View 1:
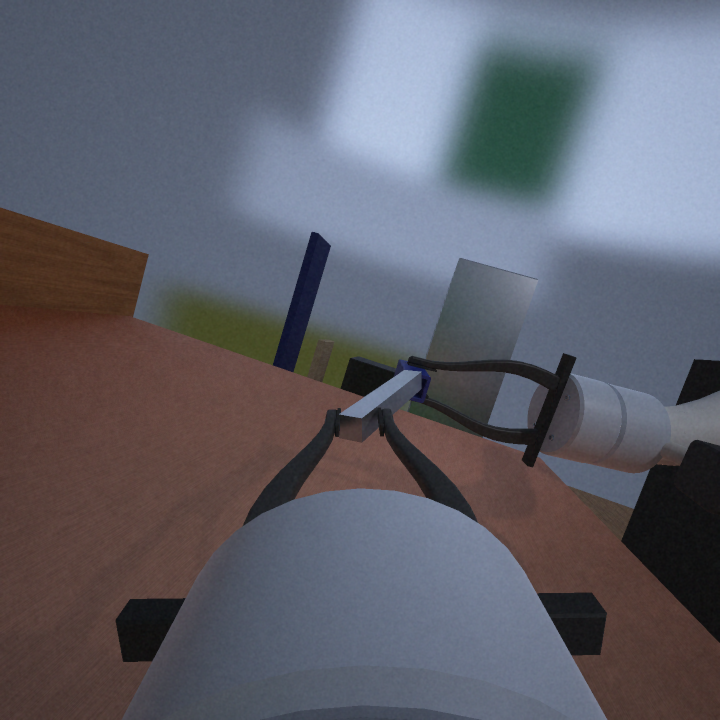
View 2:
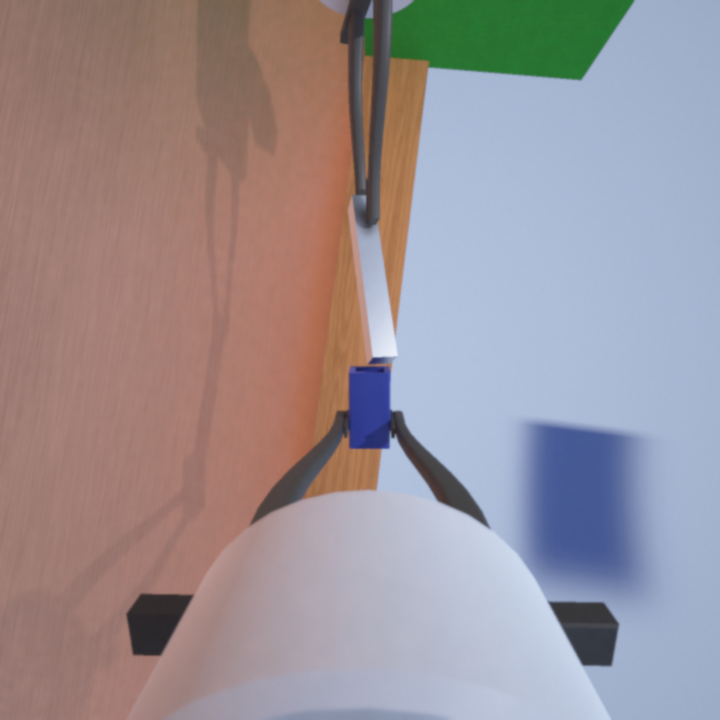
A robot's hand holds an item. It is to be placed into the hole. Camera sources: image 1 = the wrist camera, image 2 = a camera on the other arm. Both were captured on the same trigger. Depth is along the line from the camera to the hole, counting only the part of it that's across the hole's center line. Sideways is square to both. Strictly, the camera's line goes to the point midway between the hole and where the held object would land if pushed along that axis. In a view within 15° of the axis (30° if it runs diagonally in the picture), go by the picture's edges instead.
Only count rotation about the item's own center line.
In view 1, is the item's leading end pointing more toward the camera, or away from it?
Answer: Away
